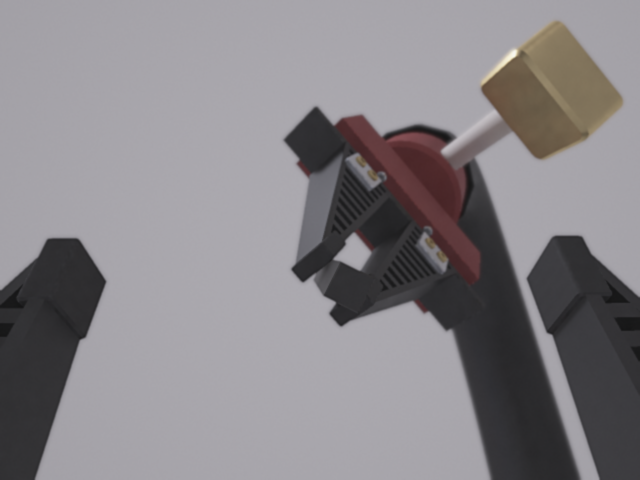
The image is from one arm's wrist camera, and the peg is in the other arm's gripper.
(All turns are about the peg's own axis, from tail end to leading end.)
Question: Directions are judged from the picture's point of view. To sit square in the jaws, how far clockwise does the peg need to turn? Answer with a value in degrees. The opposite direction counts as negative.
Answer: 22.5
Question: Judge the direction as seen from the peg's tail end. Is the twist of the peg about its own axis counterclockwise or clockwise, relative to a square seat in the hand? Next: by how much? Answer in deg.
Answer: 22.5° clockwise
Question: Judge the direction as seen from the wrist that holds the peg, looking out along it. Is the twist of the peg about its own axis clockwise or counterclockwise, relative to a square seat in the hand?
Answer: Clockwise
